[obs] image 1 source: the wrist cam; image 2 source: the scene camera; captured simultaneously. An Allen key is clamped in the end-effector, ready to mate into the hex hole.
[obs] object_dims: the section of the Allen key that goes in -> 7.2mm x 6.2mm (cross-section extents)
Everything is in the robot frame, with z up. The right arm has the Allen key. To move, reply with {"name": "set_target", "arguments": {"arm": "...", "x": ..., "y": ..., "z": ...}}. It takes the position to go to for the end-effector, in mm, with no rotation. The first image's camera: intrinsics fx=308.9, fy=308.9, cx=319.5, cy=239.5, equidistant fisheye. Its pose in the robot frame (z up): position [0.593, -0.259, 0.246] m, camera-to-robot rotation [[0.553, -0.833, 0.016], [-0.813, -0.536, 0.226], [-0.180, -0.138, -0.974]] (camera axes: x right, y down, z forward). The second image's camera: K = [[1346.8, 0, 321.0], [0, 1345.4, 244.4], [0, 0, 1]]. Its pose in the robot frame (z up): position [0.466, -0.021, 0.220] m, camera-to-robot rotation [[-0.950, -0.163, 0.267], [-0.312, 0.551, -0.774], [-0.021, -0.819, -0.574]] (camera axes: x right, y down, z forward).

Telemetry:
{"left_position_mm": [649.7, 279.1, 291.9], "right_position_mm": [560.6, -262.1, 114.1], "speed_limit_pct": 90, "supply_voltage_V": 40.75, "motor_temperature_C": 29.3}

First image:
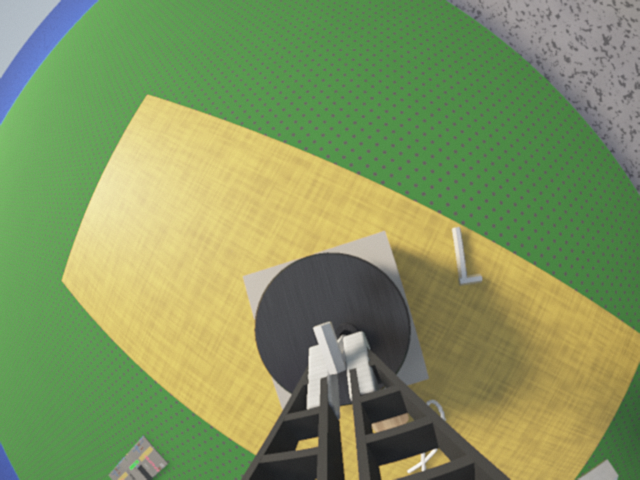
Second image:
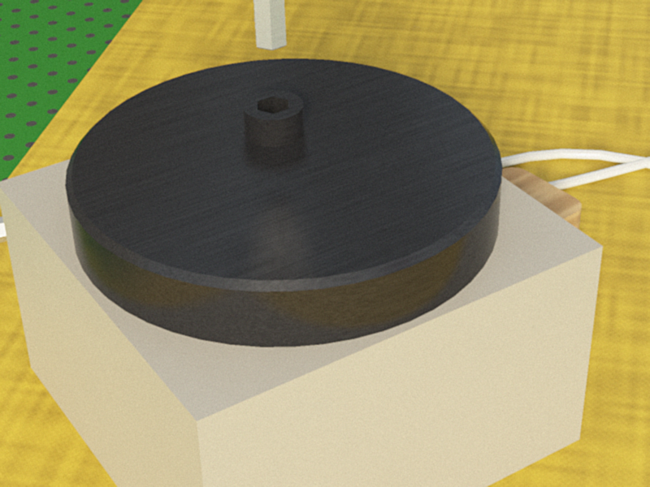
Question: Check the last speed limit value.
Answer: 90%
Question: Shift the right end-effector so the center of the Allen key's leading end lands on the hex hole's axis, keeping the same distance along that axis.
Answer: {"name": "set_target", "arguments": {"arm": "right", "x": 560.5, "y": -261.2, "z": 114.1}}
